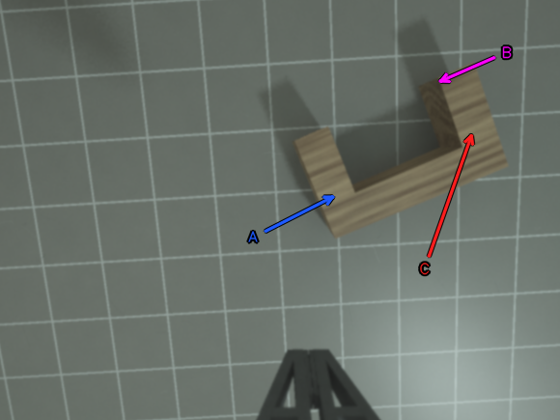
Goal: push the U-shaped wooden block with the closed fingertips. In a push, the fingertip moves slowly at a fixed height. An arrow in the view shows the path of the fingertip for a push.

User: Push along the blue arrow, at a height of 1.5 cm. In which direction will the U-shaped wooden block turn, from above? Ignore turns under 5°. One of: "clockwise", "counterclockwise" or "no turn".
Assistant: no turn
